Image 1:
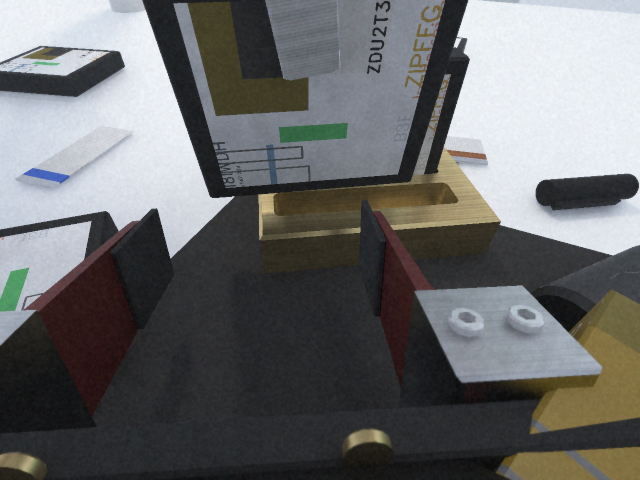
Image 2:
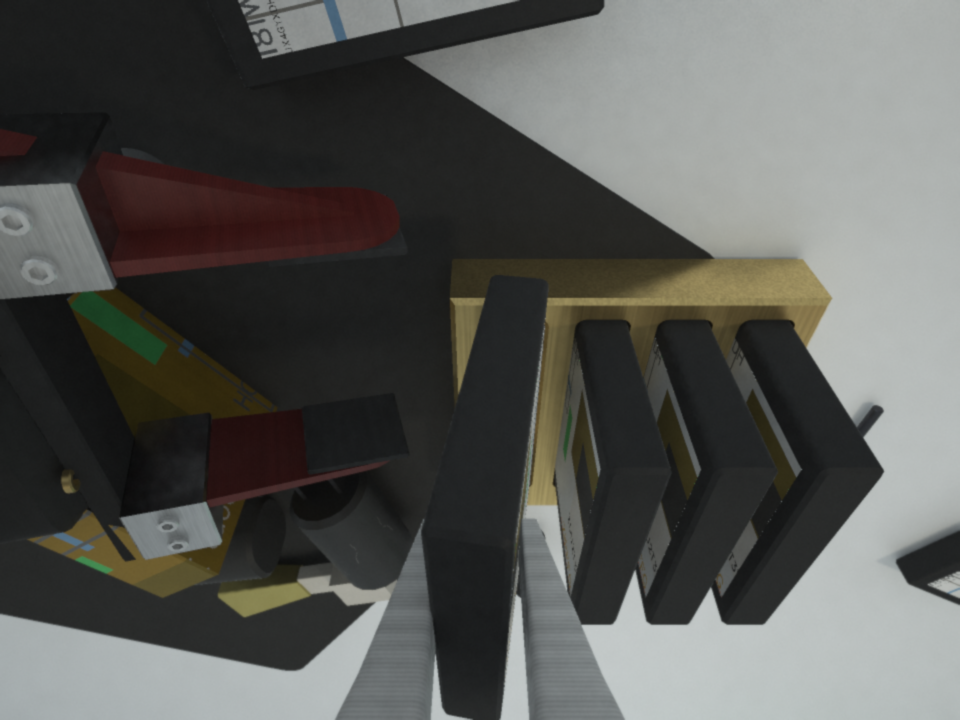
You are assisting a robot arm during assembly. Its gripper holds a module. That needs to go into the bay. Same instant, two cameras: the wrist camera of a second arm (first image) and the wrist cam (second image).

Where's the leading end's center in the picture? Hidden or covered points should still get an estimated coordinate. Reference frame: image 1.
(311, 179)

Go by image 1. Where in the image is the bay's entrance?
(366, 198)

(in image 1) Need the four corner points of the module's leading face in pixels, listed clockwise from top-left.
(214, 176), (400, 162), (408, 182), (212, 198)

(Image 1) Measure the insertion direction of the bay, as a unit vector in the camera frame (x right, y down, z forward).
[-0.02, 0.71, 0.70]

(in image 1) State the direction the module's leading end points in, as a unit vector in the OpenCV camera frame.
[-0.02, 0.59, 0.81]

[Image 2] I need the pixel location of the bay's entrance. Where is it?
(515, 416)

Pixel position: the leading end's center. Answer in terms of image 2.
(513, 393)

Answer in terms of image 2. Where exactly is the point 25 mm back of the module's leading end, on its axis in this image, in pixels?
(498, 476)

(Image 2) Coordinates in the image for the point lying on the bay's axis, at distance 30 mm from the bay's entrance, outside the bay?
(521, 508)

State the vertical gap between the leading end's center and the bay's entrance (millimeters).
11.4

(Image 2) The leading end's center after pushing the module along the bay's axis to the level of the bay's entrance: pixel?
(511, 361)

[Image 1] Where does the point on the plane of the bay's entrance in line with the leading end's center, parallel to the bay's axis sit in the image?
(311, 205)

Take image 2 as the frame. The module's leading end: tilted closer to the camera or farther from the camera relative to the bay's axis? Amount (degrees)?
2° farther

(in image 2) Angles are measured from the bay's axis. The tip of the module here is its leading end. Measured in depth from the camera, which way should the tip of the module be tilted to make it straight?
Toward the camera

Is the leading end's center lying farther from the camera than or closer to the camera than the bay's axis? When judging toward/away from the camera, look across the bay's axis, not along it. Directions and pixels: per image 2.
closer

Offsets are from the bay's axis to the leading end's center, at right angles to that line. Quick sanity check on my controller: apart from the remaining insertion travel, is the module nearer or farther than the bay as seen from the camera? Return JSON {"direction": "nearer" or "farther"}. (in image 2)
{"direction": "nearer"}

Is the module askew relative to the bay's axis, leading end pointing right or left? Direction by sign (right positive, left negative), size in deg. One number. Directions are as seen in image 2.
9
